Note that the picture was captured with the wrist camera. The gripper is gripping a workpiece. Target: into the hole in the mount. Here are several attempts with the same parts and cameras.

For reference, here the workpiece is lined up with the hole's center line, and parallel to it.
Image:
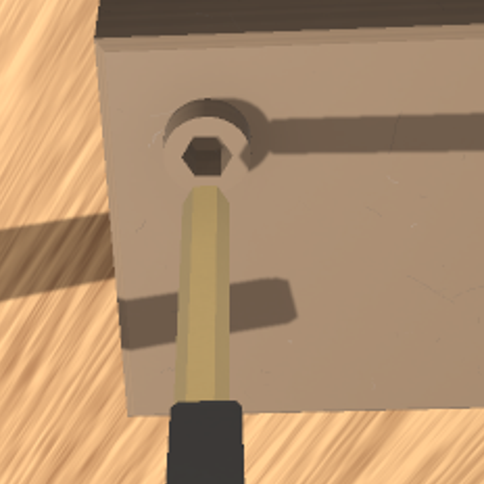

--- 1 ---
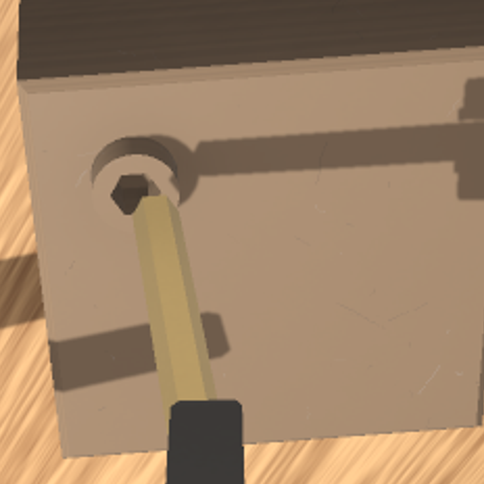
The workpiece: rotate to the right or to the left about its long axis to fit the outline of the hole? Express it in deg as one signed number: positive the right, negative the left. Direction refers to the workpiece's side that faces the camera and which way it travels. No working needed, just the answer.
0
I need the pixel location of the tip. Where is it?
[155, 212]

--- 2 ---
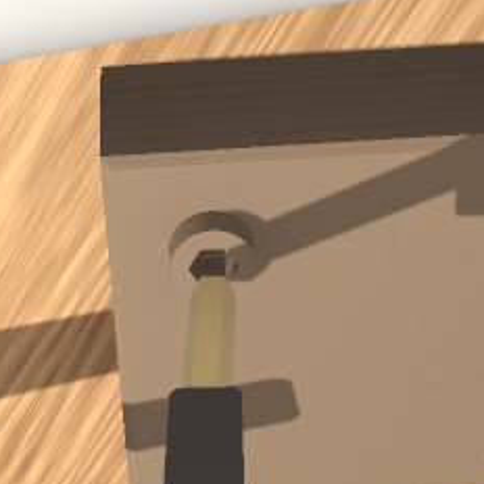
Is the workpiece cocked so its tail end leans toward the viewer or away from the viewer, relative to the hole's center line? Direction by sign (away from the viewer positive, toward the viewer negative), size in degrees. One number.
-12
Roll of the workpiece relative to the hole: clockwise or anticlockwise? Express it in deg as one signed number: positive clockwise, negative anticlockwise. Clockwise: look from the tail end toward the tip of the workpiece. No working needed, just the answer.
0
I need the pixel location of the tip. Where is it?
[213, 293]

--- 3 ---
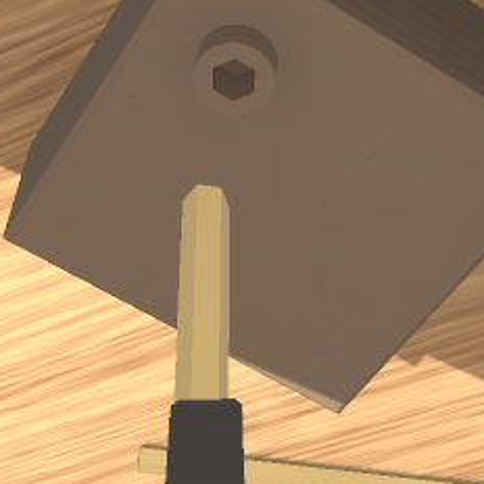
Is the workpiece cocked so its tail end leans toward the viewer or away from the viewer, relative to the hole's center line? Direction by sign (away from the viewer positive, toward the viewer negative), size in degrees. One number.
-4
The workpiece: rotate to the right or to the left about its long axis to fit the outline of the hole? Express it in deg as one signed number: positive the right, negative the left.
22
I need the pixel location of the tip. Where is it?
[206, 202]
